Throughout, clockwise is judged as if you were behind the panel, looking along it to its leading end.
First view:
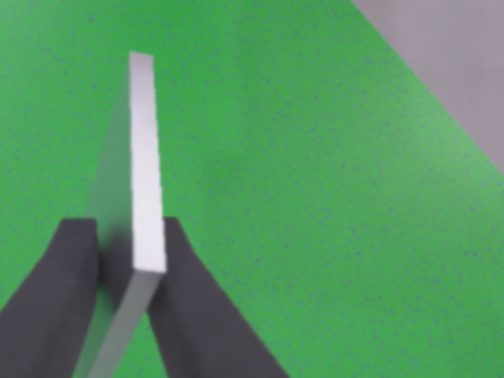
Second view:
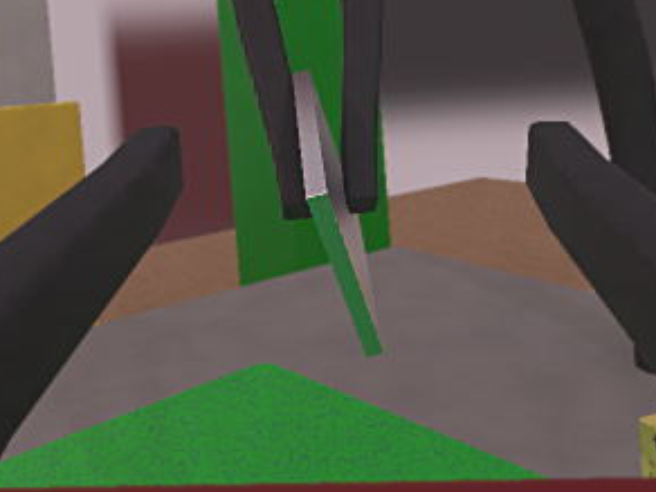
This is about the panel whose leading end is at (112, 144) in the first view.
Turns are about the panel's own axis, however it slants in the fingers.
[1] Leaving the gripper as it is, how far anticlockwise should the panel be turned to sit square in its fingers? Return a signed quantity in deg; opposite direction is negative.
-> 13
